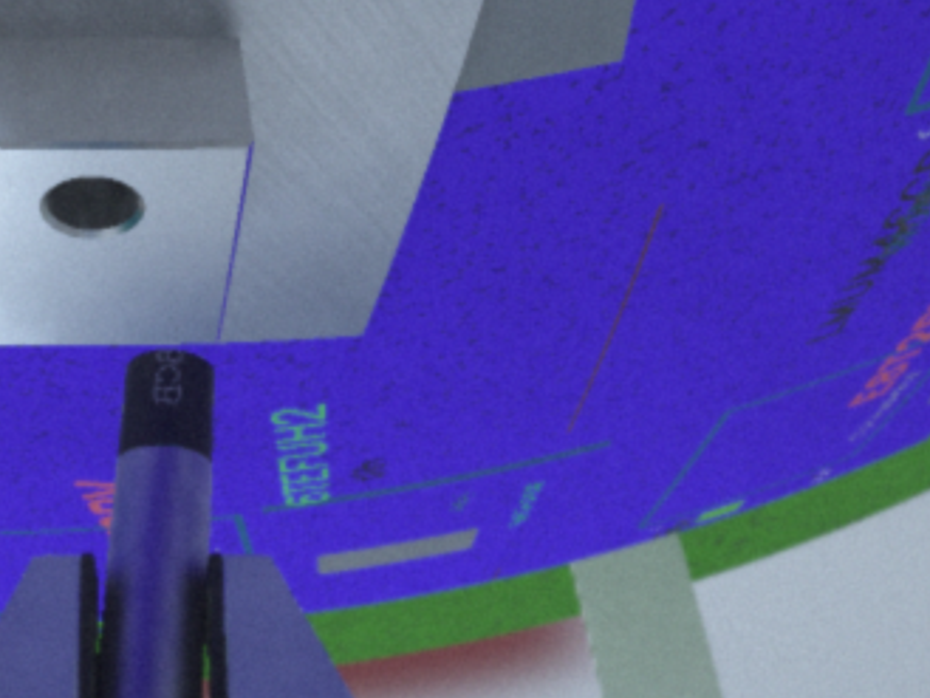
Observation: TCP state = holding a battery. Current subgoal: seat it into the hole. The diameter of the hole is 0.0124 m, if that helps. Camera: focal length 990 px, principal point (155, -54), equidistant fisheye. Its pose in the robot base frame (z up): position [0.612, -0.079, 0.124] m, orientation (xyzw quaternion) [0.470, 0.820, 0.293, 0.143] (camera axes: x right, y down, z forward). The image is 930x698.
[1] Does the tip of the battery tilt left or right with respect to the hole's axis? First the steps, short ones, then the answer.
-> Tip at (170, 369)
30 mm back along its center line: (155, 608)
If it were straight, that would be at (184, 613)
The difference has a component of 30.1 px left
At about 9.86 px/mm, that's 30.1 / 9.86 = 3.1 mm
Its rear end leans asin(3.1 / 30) = 6° that way, so its tip points right
Answer: right
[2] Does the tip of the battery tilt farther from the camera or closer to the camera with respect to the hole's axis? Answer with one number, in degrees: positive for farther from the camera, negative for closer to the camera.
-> 4
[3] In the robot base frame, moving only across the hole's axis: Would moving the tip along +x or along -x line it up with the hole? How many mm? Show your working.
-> Move right ≈ -9.1 mm, along [-0.51, 0.86, 0.00]
Move farther from the camera ≈ 0.4 mm, along [0.86, 0.51, 0.00]
x: -9.1 × -0.51 + 0.4 × 0.86 = 5.0 mm
Answer: +x, 5.0 mm
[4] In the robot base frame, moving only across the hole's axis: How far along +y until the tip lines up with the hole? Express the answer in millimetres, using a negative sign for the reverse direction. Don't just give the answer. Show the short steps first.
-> Move right ≈ -9.1 mm, along [-0.51, 0.86, 0.00]
Move farther from the camera ≈ 0.4 mm, along [0.86, 0.51, 0.00]
y: -9.1 × 0.86 + 0.4 × 0.51 = -7.6 mm
Answer: -7.6
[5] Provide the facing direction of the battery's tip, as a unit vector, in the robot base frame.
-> [0.00, 0.12, -0.99]
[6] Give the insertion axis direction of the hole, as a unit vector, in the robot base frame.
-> [0.00, 0.00, -1.00]
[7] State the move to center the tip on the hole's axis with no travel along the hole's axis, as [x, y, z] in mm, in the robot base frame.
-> [5.0, -7.6, 0.0]
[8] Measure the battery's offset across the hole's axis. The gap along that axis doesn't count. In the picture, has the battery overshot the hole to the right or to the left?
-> It has overshot to the right.
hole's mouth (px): (92, 208)
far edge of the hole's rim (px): (94, 235)
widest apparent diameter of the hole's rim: 92 px
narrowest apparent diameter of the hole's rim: 55 px
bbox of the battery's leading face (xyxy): [127, 347, 213, 390]
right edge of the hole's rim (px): (138, 207)
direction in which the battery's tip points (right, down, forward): [0.06, -0.56, 0.82]
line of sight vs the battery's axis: 59°
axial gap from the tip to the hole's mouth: 24.8 mm
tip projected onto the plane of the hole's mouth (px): (160, 205)
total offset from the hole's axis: 9.1 mm
